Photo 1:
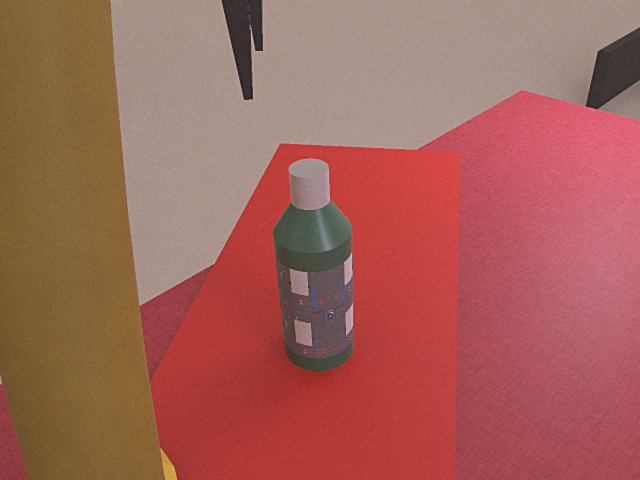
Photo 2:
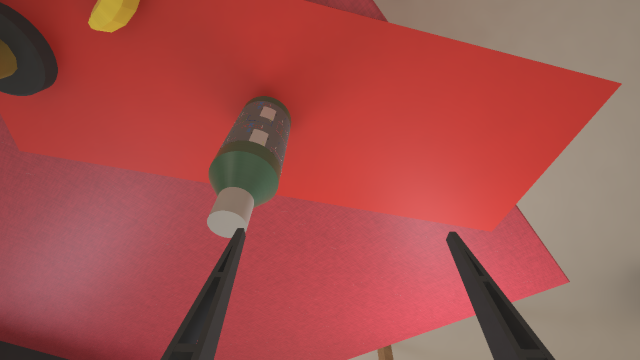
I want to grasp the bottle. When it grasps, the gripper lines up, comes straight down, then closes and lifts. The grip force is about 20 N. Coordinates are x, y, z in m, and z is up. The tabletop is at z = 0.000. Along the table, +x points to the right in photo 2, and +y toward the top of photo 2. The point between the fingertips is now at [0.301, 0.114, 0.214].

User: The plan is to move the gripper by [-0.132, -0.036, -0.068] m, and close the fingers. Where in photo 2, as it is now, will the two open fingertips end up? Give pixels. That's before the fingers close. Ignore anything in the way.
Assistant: [103, 196] and [234, 198]

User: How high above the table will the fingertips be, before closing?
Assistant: 0.146 m

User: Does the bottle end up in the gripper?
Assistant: No.
